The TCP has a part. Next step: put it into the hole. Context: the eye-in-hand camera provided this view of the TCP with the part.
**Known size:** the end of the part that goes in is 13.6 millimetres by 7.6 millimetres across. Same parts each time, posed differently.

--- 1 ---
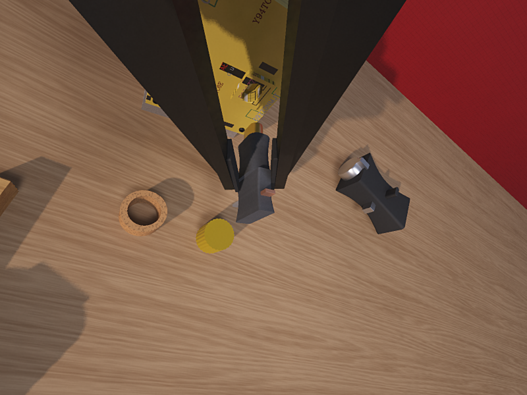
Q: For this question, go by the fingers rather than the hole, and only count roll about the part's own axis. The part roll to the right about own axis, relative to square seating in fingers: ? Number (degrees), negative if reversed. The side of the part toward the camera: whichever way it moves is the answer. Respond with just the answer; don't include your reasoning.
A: 31
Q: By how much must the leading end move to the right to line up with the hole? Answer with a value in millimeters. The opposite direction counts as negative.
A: -0.6
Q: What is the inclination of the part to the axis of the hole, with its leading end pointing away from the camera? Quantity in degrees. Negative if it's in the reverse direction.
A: 0
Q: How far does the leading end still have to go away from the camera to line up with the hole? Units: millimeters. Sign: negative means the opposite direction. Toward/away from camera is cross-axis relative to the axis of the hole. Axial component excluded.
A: -0.3
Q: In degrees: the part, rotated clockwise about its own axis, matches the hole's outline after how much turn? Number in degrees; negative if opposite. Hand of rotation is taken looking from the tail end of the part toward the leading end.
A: 0

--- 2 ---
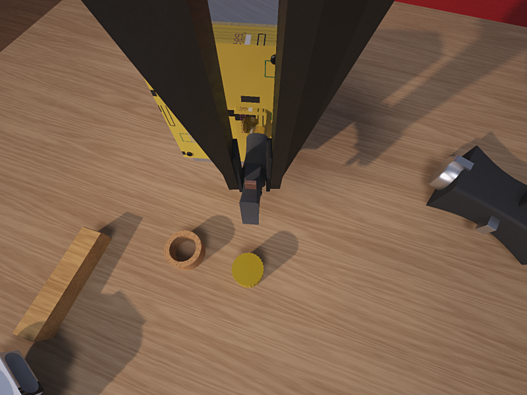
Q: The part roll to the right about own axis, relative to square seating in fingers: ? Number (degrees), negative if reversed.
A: 1
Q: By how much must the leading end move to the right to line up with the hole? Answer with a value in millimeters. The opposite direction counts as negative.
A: -5.2
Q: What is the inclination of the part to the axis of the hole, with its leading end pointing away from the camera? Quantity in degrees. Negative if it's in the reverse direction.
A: 4
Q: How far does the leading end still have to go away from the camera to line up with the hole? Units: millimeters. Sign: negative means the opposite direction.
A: 1.1
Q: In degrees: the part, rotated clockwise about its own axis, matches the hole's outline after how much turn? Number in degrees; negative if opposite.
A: 0

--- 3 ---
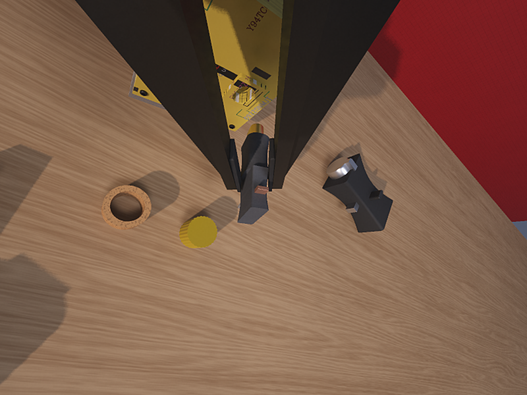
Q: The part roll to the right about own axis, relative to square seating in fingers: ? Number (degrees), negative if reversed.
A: 20
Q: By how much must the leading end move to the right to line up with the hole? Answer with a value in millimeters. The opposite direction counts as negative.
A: -8.0
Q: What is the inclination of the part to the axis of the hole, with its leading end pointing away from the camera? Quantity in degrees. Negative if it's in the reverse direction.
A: 8
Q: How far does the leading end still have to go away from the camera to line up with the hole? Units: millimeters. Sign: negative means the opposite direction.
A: -1.7
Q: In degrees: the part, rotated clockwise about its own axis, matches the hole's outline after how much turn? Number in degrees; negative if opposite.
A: 15

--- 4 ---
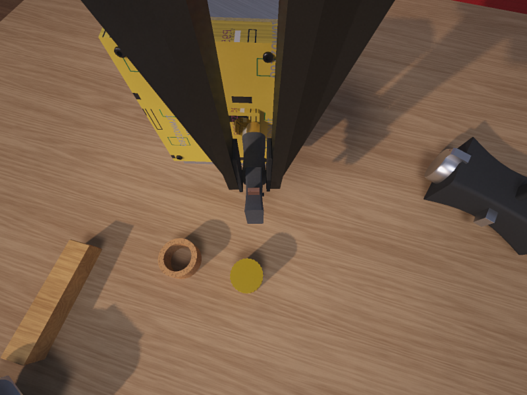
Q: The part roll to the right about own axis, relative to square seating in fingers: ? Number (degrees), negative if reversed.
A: 0
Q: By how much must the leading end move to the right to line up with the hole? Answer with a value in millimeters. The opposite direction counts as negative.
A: -5.8
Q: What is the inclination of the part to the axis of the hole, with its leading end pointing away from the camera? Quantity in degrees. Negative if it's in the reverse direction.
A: -2
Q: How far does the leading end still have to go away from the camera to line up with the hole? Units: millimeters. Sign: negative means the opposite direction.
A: -0.2
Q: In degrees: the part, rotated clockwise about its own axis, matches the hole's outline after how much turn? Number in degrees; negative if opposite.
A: 1

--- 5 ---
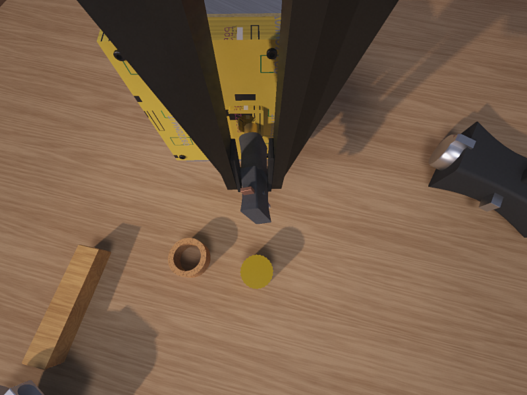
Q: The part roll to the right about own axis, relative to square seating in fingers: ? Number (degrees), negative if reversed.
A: -16
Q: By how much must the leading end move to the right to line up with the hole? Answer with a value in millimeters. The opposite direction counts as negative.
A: -3.1
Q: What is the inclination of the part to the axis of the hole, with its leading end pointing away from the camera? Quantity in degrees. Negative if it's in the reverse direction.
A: 2
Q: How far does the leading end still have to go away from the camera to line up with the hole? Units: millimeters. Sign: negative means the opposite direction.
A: -3.5
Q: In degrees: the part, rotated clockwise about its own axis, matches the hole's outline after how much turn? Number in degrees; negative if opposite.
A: 16
